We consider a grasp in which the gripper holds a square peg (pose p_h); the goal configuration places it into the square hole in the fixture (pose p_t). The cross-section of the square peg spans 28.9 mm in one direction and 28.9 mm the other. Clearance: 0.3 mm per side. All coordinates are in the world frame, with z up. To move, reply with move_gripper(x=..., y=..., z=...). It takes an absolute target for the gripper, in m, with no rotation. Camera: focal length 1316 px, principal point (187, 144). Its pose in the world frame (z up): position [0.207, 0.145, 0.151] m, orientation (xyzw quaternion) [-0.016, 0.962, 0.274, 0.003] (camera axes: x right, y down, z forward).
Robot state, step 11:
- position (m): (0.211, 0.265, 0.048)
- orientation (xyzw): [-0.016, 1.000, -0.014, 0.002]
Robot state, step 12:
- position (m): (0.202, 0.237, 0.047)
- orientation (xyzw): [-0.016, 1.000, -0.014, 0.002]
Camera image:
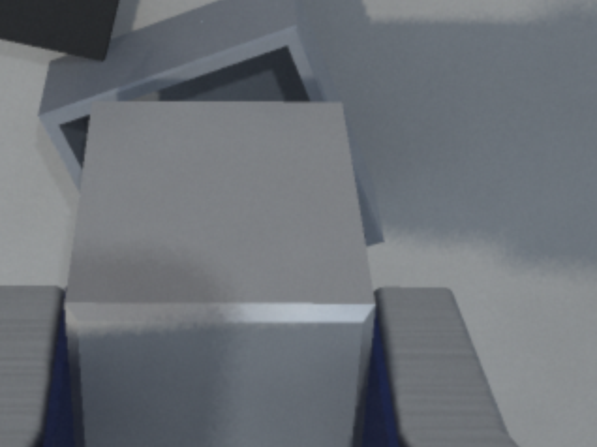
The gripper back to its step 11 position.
move_gripper(x=0.211, y=0.265, z=0.048)

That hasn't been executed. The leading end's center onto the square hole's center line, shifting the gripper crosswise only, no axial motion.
move_gripper(x=0.202, y=0.237, z=0.047)
